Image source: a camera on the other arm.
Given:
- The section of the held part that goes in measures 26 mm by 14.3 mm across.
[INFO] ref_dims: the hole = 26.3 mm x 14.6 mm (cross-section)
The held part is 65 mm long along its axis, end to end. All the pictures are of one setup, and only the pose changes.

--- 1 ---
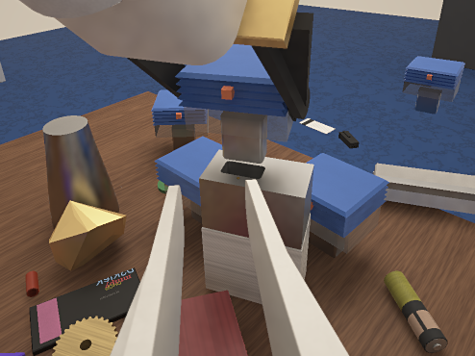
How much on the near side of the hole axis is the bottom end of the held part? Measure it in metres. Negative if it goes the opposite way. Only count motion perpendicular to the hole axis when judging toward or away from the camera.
-0.0037
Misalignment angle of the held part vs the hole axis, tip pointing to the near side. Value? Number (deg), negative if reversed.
-2.5
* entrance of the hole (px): (243, 169)
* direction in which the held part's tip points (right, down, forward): [0.06, 0.88, 0.48]
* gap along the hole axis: 0.0082 m

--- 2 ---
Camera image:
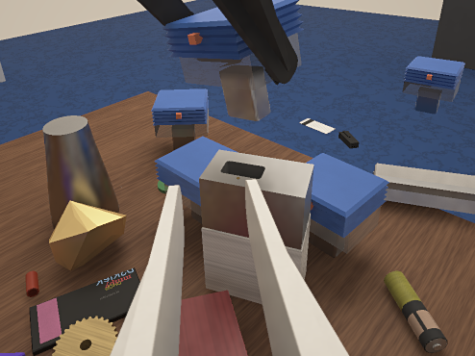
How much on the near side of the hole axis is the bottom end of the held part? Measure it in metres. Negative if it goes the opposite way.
-0.0142
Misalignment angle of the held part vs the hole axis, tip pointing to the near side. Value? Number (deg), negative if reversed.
3.3
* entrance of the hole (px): (243, 169)
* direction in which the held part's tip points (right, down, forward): [0.21, 0.91, 0.37]
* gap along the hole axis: 0.0318 m

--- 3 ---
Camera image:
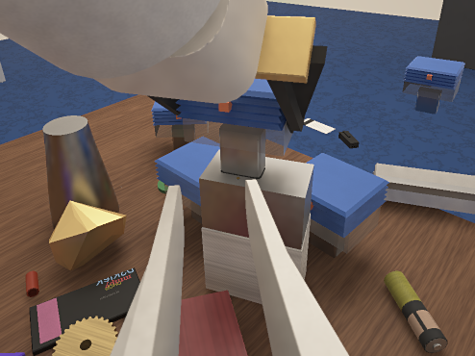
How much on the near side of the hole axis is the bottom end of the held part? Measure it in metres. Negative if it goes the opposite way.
0.0000
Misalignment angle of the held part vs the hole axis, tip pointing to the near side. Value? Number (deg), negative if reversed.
0.0
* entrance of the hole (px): (243, 169)
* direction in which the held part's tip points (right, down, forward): [0.04, 0.90, 0.44]
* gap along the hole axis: 0.0005 m

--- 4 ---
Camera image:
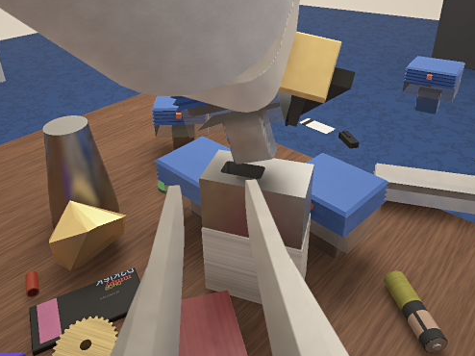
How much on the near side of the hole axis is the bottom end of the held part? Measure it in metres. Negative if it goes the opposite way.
-0.0018
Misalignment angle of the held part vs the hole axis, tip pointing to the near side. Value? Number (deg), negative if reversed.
10.7
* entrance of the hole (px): (243, 169)
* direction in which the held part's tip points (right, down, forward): [0.29, 0.93, 0.23]
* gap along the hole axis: 0.0079 m

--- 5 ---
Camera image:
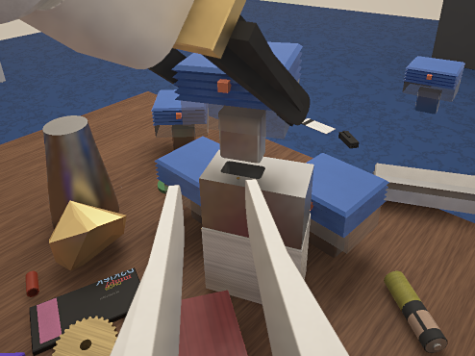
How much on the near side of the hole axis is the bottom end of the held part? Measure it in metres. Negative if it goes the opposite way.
0.0001
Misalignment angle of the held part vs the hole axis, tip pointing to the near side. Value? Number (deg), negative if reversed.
0.1
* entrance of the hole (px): (243, 169)
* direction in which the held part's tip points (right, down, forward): [0.05, 0.90, 0.44]
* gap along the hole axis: 0.0109 m

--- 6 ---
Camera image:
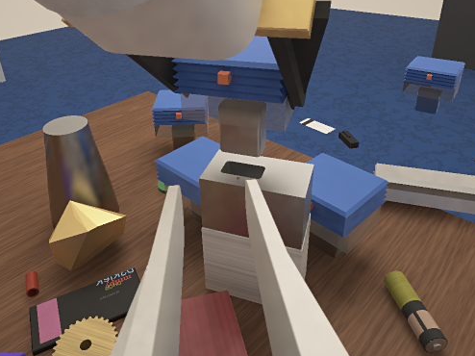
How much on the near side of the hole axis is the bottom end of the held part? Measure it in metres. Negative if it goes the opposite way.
0.0001
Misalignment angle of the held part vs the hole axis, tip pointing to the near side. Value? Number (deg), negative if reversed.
0.2
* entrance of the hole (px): (243, 169)
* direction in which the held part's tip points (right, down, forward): [0.04, 0.90, 0.44]
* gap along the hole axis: 0.0151 m

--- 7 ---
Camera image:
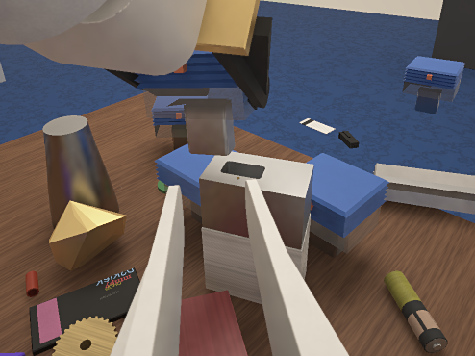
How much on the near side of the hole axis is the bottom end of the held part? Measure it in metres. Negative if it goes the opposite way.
0.0040
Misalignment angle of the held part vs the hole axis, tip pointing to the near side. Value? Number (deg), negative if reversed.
8.9
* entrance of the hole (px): (243, 169)
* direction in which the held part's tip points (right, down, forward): [0.10, 0.95, 0.29]
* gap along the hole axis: 0.0170 m

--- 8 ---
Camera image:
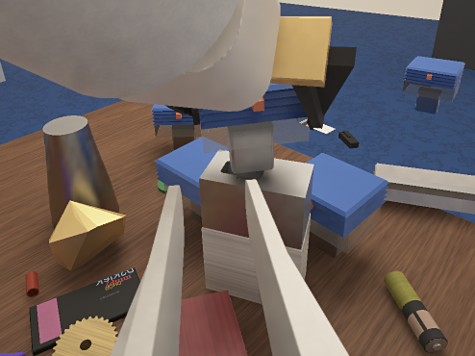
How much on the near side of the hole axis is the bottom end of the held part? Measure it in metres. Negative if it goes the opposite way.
0.0015
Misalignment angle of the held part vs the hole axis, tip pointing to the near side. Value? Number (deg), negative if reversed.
-2.4
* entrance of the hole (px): (243, 169)
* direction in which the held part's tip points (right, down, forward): [0.09, 0.88, 0.47]
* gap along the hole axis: 0.0041 m
